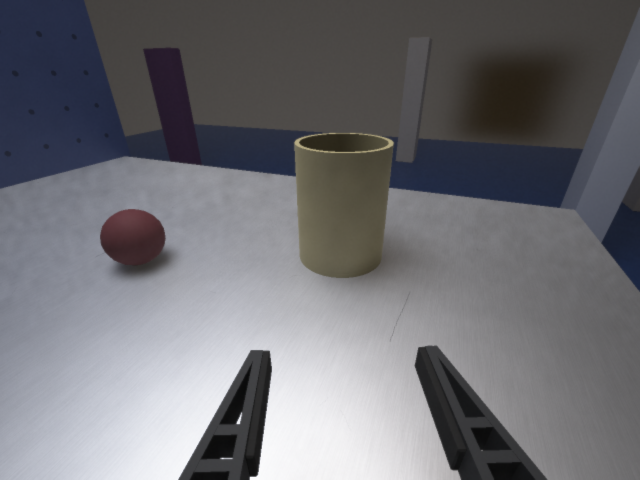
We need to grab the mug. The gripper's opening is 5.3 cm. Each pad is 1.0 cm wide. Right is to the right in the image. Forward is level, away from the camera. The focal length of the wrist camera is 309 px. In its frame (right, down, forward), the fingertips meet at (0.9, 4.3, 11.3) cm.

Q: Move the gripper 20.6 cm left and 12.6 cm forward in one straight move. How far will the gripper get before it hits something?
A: All the way

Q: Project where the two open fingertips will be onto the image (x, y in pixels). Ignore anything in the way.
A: (10, 217) and (84, 216)

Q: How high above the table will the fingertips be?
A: 5.5 cm

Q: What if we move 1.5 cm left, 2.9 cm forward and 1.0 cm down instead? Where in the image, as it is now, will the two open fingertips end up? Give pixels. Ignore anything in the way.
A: (248, 323) and (362, 320)

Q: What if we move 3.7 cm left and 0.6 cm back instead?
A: (162, 375) and (315, 371)

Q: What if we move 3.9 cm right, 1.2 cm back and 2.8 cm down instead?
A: (378, 437) and (518, 433)

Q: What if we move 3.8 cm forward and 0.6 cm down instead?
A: (283, 302) and (392, 300)
